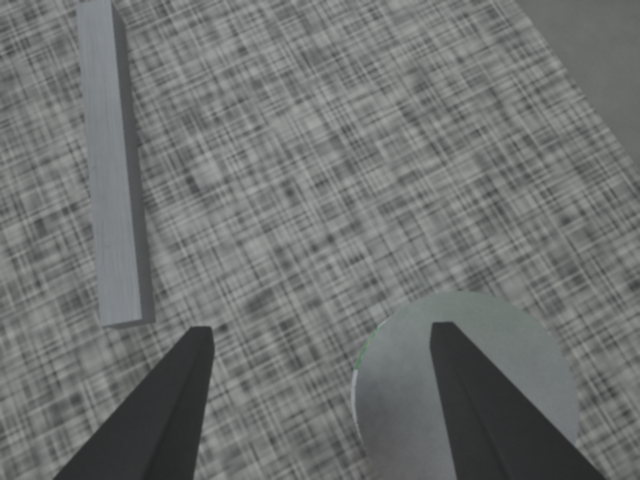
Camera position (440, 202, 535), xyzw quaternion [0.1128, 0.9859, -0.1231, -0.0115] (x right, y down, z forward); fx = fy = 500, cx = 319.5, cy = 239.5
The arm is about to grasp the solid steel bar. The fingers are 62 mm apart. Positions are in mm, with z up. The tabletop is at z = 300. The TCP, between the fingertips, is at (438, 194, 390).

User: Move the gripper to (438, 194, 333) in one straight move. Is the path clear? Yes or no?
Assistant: No

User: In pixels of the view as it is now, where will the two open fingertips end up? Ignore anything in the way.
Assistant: (244, 345) and (400, 343)

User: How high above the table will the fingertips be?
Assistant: 33 mm

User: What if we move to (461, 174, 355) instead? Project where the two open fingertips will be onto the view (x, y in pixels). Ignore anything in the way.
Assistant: (160, 303) and (331, 300)

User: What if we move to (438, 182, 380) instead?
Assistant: (213, 300) and (412, 297)

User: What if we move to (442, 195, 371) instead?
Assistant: (214, 347) and (406, 343)

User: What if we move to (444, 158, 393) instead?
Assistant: (169, 222) and (378, 219)
